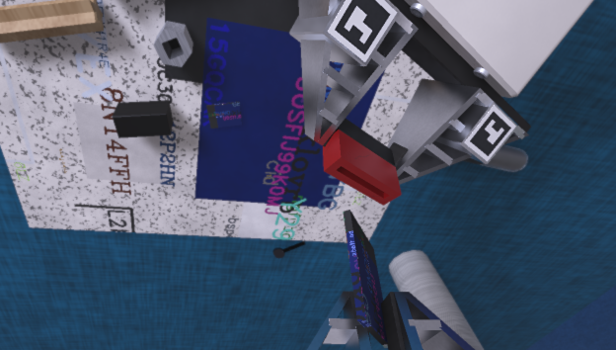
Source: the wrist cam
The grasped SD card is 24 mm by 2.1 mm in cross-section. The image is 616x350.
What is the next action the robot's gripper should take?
Tilt the grasped SD card's back end 2° left, pivoting on its leading end. Twist it 26° counterclockwise, as seen from its back end. Shift the grasped SD card 3.2 mm right and 3.9 mm away from the camera. Then push it straight in.
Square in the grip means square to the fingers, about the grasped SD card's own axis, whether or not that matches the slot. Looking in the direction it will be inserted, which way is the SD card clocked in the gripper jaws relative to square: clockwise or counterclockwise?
Counterclockwise
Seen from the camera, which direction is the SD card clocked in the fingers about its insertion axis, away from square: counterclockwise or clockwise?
counterclockwise
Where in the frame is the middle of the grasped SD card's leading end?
[359, 230]
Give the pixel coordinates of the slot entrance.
[363, 183]
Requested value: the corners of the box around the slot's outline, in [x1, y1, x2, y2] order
[335, 166, 389, 198]
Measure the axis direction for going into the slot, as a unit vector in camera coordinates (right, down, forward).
[0.07, -0.81, 0.58]
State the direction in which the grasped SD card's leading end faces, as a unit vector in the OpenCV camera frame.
[0.03, -0.81, 0.59]
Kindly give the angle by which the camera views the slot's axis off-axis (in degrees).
49°
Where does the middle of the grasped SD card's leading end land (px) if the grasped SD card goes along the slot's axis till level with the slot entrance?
[353, 177]
